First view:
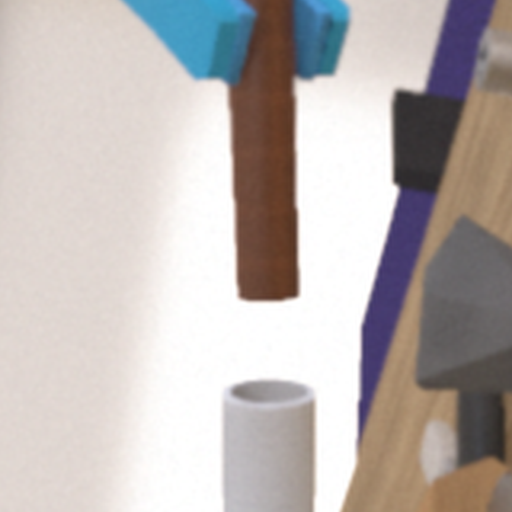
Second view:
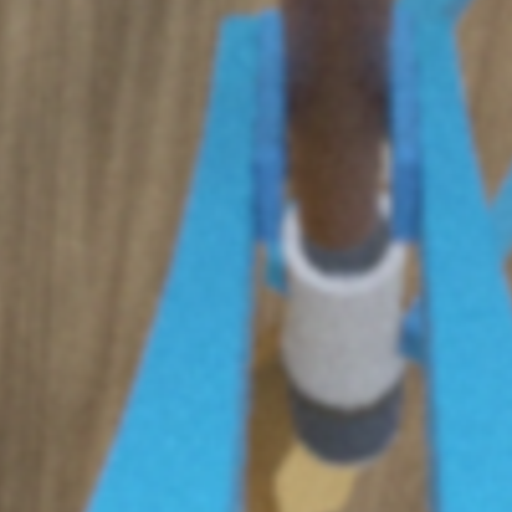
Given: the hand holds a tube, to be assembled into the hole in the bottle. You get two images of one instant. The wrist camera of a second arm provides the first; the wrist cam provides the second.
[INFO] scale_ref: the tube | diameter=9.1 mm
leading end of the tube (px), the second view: [336, 210]
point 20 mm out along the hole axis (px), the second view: [343, 173]
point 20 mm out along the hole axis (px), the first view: [268, 246]
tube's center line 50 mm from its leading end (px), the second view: [337, 33]
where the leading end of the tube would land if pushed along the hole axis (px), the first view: [268, 387]
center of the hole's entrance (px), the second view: [344, 236]

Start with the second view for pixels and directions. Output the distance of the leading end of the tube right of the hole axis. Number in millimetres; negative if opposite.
-0.8

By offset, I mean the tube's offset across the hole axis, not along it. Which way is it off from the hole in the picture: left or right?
Left
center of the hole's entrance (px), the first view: [268, 391]

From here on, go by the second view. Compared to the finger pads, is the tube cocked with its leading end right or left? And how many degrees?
0 degrees
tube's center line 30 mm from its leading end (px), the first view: [261, 72]

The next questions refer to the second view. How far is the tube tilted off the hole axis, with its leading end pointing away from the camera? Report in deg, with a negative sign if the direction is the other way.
+3

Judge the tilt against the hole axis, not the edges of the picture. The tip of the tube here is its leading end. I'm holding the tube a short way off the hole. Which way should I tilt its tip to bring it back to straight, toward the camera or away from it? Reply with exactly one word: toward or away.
toward
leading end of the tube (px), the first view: [268, 297]

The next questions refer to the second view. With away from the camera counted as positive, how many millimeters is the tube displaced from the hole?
-1.4 mm
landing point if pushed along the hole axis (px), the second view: [337, 248]
